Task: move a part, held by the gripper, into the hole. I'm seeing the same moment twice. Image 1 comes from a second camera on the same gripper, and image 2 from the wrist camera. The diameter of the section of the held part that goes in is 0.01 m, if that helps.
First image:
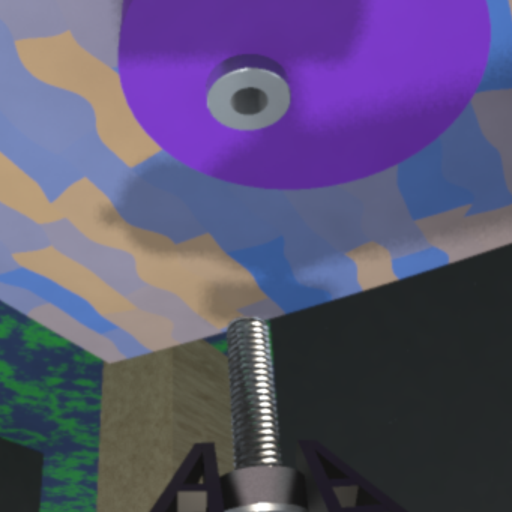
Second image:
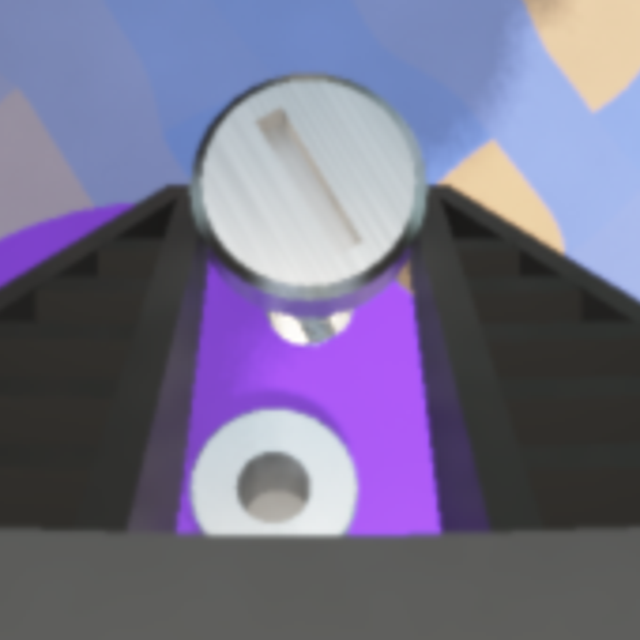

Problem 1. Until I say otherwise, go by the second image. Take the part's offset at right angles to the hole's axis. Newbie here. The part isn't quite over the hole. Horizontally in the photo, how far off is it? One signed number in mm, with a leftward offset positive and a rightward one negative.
-5 mm

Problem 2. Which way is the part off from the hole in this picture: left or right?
right

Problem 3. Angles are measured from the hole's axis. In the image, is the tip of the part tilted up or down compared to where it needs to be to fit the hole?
up

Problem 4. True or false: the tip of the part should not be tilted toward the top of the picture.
True

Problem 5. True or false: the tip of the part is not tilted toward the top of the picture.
False

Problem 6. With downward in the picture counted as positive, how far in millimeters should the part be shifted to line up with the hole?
+5 mm

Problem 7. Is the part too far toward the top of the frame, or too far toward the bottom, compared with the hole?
Too far toward the top
